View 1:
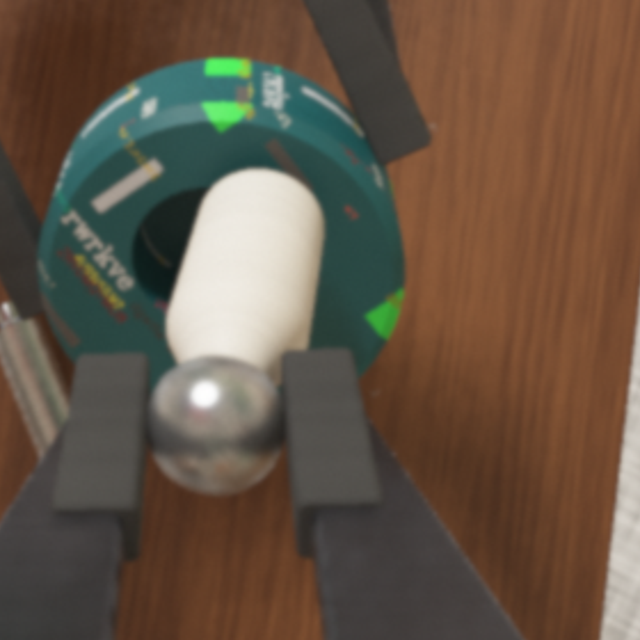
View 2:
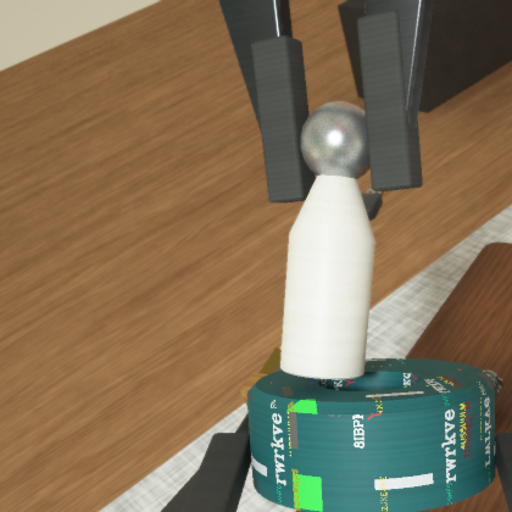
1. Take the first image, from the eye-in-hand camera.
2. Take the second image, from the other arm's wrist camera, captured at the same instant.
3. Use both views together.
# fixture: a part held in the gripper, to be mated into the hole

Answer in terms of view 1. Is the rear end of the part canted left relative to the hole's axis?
yes
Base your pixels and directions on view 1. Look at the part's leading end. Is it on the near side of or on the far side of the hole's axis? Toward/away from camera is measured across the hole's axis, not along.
near side
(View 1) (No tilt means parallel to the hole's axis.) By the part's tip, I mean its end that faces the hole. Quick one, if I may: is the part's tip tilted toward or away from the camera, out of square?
Toward
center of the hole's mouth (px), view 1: (207, 257)
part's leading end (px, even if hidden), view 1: (261, 224)
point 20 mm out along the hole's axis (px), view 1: (202, 311)
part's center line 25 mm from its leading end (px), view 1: (243, 302)
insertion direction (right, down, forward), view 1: [0.04, -0.42, 0.91]
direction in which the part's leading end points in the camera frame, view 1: [0.14, -0.49, 0.86]
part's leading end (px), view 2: (322, 372)
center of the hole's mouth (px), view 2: (369, 380)
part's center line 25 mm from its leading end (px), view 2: (329, 273)
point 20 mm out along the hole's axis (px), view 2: (366, 303)
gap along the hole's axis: 3.3 mm
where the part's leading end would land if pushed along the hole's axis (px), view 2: (322, 384)
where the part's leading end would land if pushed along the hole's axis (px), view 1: (261, 216)
